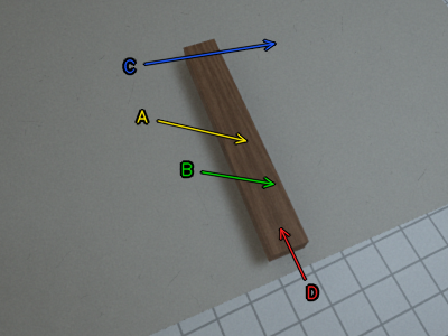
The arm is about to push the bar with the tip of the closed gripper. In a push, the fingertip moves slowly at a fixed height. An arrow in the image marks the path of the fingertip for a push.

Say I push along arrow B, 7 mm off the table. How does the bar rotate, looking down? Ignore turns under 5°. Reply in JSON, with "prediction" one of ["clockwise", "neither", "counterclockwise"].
{"prediction": "counterclockwise"}
